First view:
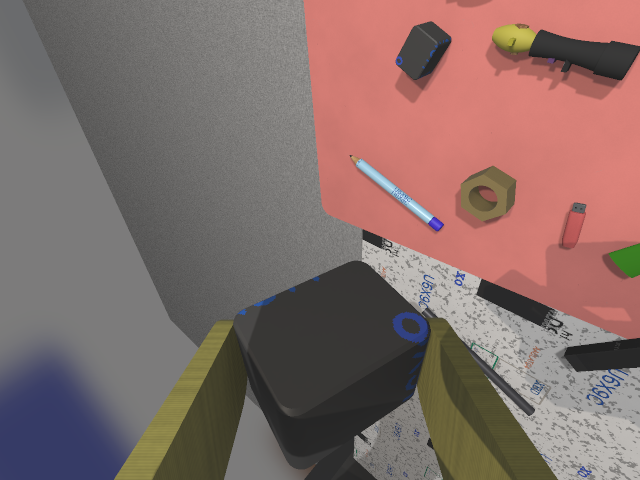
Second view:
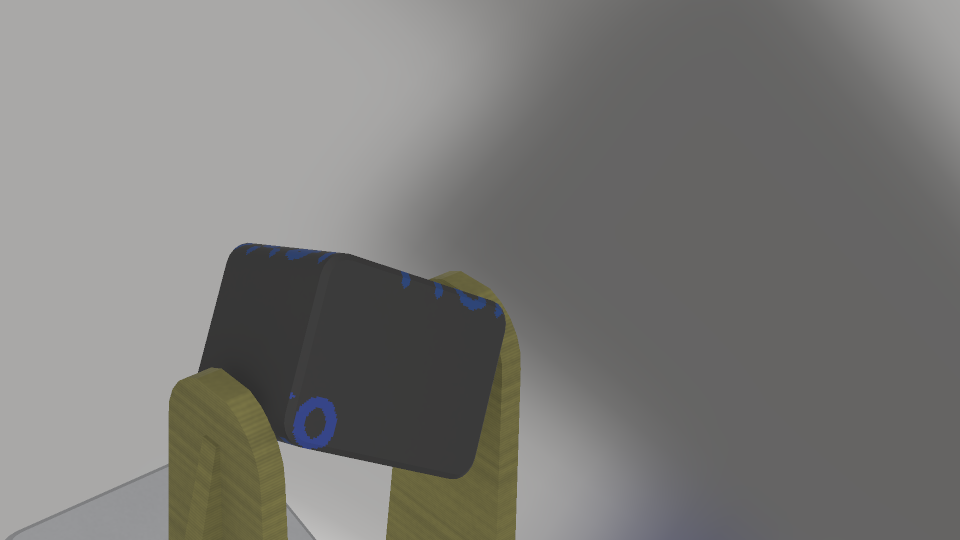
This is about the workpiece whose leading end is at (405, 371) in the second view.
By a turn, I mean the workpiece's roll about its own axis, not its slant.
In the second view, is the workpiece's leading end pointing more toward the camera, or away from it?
Toward
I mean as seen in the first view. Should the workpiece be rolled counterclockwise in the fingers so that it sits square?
No
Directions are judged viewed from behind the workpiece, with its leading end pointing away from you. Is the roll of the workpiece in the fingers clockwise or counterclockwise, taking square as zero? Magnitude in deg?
32° counterclockwise
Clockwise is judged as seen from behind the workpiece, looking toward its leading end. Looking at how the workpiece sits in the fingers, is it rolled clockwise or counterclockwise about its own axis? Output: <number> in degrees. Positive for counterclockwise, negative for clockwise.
32
